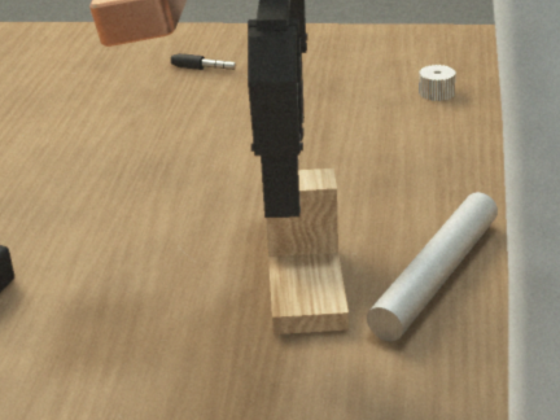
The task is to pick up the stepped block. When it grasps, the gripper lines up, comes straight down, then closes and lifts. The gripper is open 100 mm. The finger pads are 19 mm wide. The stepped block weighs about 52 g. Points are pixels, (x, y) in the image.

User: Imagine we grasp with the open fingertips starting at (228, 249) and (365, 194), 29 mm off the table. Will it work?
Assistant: Yes
